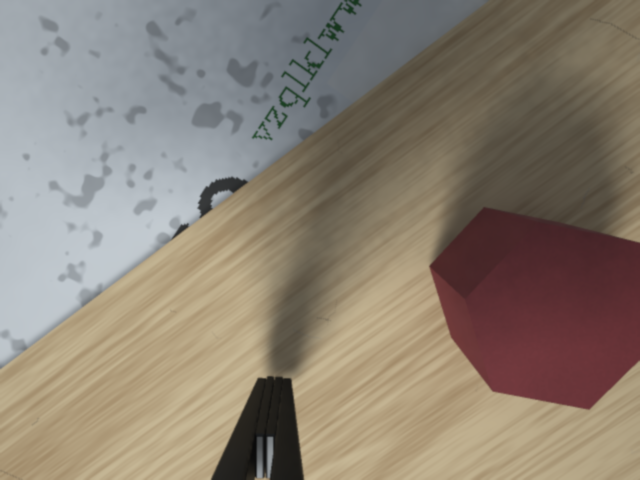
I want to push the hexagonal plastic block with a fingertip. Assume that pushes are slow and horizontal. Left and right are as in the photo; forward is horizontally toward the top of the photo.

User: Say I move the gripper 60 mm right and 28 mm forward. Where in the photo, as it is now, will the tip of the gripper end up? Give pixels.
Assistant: (490, 298)

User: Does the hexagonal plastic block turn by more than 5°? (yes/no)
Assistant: no

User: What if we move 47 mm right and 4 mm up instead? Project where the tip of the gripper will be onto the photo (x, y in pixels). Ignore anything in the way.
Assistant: (444, 401)
